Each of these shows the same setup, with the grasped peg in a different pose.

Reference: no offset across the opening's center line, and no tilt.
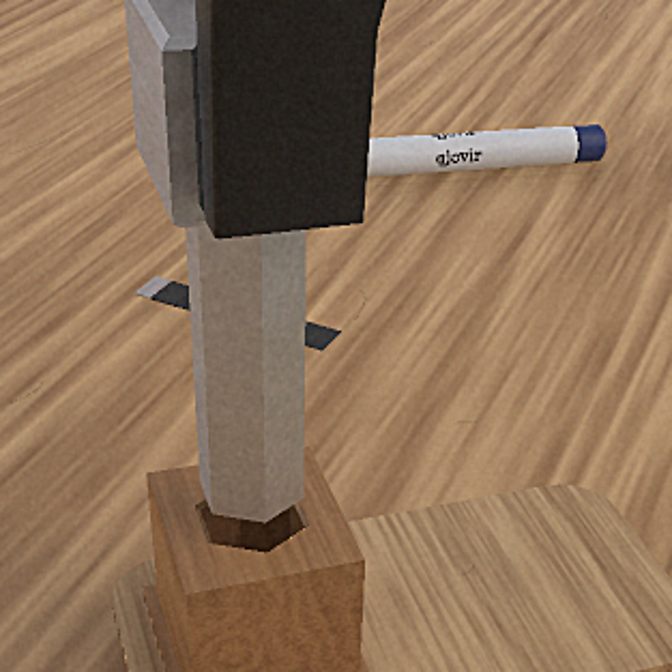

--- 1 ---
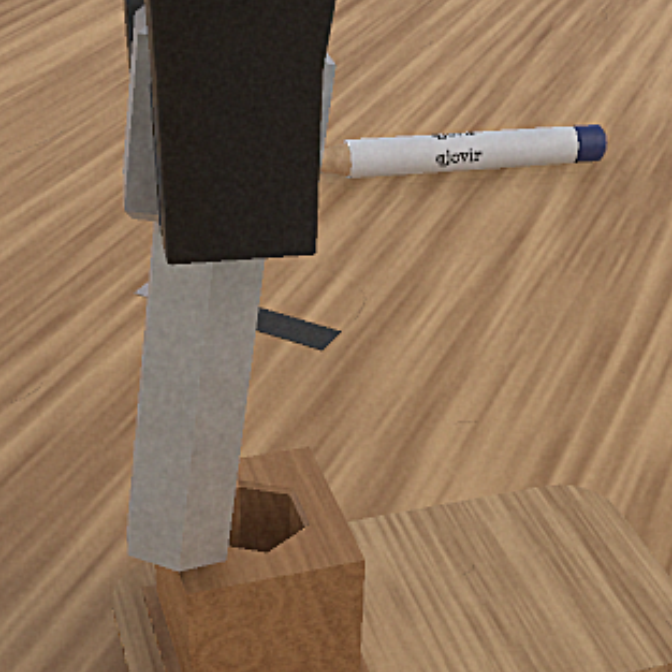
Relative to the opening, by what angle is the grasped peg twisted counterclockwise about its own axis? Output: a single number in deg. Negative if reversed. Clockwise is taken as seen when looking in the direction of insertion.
-10
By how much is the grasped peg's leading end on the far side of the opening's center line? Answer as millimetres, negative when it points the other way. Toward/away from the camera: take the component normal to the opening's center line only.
-7.6
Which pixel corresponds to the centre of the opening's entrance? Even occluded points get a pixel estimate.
(252, 515)
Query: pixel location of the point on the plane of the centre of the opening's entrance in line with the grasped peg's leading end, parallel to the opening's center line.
(177, 555)
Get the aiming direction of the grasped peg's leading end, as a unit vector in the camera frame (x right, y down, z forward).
[-0.17, 0.89, 0.43]
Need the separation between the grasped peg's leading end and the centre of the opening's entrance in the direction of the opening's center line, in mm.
1.9

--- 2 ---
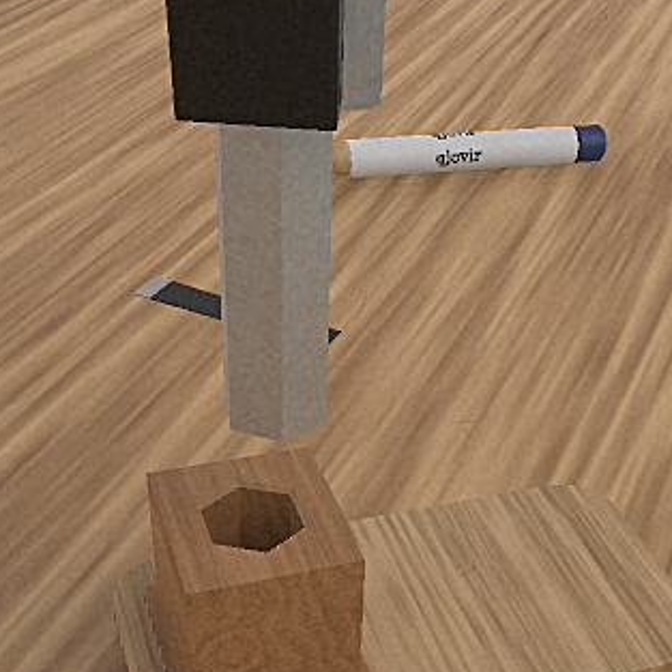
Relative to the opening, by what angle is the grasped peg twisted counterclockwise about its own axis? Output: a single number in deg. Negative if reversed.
-8
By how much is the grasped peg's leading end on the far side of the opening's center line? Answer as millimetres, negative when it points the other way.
3.7
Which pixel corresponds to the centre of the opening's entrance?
(252, 515)
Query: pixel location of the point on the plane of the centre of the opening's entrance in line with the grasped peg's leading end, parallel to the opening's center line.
(275, 498)
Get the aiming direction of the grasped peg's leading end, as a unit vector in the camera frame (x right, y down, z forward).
[-0.06, 0.77, 0.64]
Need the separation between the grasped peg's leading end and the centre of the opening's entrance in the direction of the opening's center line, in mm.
14.9

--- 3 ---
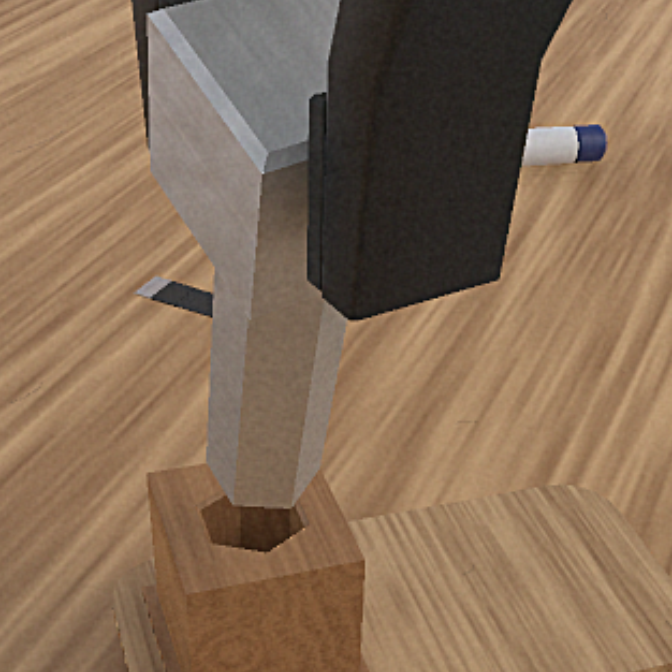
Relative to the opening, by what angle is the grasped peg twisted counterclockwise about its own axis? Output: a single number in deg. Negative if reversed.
14
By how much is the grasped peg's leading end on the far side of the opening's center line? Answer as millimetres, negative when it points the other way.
-5.6
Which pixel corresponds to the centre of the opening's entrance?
(252, 515)
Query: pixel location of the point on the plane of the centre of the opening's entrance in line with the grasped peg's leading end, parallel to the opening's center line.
(264, 541)
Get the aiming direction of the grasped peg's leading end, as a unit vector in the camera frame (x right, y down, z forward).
[-0.16, 0.51, 0.85]
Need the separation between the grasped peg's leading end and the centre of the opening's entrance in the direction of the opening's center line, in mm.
12.8
